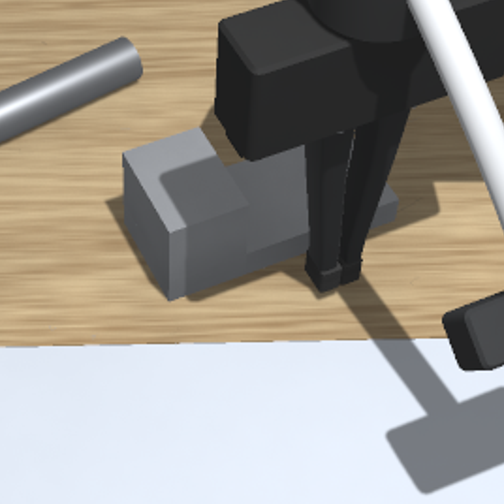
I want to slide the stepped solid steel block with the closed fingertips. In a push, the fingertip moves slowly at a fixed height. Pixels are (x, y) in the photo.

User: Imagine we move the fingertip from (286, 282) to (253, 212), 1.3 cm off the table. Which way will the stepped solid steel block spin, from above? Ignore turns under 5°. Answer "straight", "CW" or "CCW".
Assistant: CCW
